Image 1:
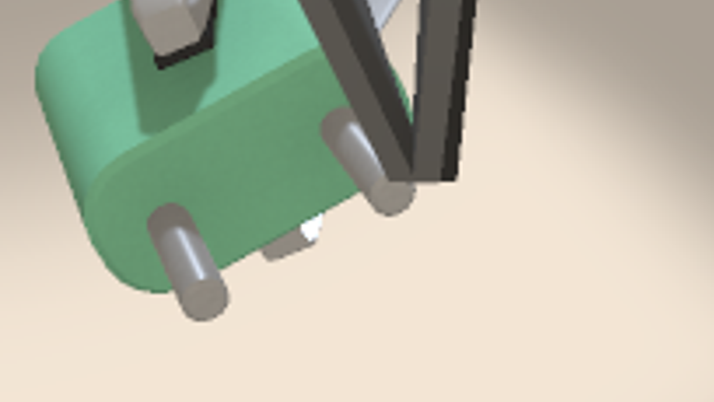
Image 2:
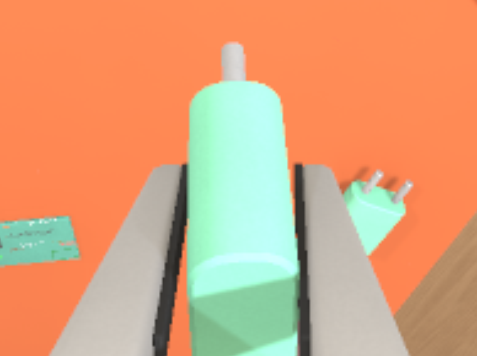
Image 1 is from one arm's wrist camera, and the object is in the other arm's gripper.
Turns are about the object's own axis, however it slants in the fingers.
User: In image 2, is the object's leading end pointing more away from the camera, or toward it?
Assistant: Away
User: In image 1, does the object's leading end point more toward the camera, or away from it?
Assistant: Toward
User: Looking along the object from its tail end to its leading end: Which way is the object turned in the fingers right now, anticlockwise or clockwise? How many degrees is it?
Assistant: 1° clockwise
